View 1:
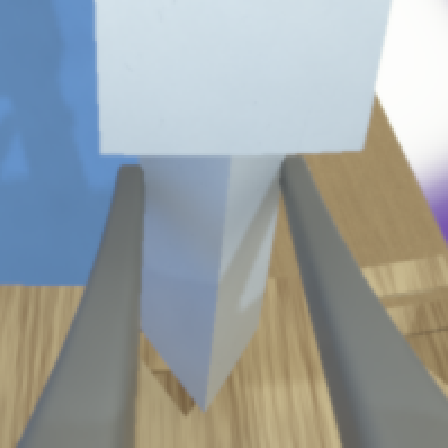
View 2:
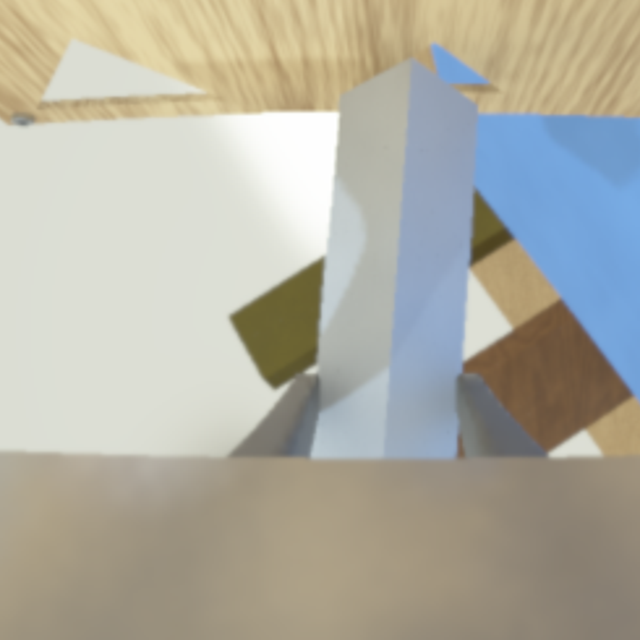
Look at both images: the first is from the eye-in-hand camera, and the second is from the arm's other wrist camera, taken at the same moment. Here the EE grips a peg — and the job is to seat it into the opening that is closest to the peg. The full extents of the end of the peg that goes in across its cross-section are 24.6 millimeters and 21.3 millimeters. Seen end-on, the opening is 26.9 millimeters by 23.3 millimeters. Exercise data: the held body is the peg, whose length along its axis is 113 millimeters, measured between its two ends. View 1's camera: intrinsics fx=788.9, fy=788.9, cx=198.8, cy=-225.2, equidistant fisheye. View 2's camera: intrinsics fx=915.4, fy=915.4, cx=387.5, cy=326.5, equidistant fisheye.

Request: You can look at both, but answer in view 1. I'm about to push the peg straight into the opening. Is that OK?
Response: Not yet. Tilt the peg's rear end 4 degrees left, pivoting on its tip. Shift the peg 0.0036 m left and 0.0018 m farther from the camera. Then slide it straight in.
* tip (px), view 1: (201, 356)
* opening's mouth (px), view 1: (183, 355)
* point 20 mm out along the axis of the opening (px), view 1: (178, 308)
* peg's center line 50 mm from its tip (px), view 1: (213, 208)
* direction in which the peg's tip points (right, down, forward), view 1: [-0.04, 0.95, 0.30]
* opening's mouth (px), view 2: (430, 76)
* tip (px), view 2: (409, 87)
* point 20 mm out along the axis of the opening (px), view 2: (432, 189)
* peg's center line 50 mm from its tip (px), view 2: (388, 384)
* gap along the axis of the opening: 0.0025 m
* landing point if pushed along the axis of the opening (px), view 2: (409, 73)
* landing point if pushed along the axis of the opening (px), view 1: (201, 361)
